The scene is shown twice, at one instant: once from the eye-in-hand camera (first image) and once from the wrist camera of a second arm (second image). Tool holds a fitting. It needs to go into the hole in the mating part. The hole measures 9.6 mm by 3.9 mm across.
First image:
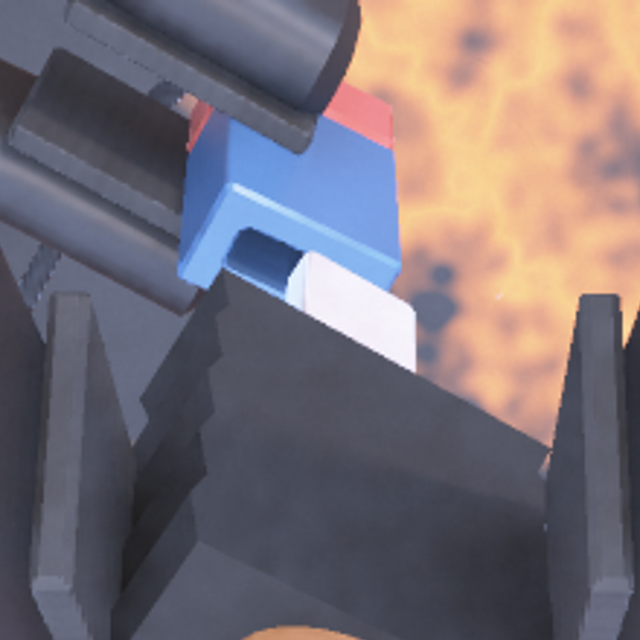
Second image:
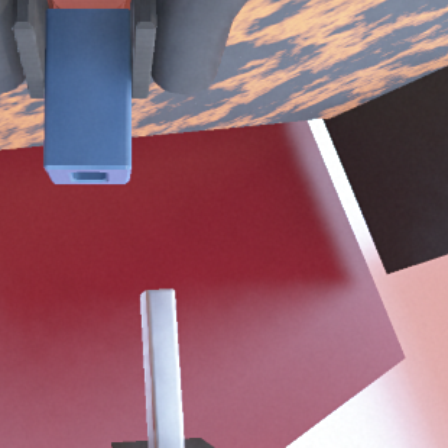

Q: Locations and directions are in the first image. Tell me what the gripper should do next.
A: Tilt the fitting's rear end 4° away from the camera, pivoting on its tip. Twist it 3° counterclockwise, as seen from its rear end. Move the fitting 4.4 mm left and 6.1 mm away from the camera. Then push it straight in.

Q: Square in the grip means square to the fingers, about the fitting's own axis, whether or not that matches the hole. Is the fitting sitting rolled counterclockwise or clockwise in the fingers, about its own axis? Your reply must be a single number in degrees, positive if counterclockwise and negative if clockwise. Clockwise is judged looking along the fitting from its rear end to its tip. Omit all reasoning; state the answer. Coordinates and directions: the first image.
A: -32
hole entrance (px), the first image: (289, 273)
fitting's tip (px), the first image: (351, 294)
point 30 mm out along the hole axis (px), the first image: (287, 528)
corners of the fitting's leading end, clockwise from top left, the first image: (309, 248), (414, 307), (391, 339), (288, 281)
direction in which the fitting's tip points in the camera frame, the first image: [0.01, -0.67, 0.74]
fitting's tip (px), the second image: (156, 291)
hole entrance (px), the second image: (89, 177)
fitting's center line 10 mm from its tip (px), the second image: (162, 388)
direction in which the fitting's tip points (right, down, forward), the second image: [-0.05, -0.96, 0.27]
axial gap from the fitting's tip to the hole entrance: 12.4 mm
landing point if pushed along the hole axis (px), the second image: (155, 178)
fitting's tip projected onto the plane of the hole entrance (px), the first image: (348, 201)

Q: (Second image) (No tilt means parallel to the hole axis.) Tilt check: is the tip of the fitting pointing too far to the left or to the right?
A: left

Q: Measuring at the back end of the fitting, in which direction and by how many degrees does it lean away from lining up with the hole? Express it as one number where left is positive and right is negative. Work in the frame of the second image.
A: -3°

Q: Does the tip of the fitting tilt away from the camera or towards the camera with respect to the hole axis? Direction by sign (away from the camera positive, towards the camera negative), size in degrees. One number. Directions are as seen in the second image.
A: 4
